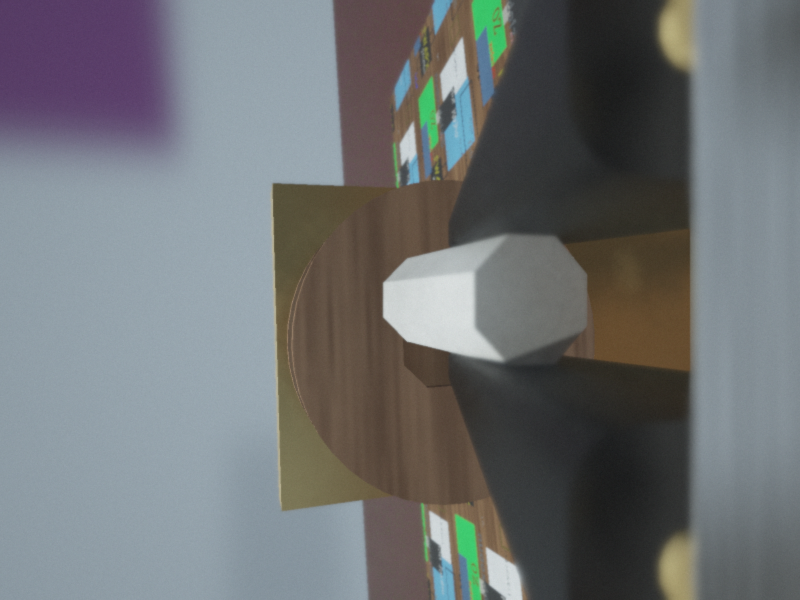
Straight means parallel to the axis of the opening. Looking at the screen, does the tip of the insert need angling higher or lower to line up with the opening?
Lower
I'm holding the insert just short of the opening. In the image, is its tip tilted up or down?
Up
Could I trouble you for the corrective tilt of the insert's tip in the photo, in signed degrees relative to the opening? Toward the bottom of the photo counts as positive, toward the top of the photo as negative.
+3°
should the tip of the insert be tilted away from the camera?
yes
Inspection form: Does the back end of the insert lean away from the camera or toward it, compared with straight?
The back end leans 2° away from the camera.
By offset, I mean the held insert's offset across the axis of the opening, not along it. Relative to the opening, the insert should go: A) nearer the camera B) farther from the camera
B
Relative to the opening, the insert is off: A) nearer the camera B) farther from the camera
A
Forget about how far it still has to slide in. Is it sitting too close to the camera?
Yes
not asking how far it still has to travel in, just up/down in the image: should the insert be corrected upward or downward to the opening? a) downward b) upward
a
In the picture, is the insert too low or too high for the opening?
It's too high in the picture.
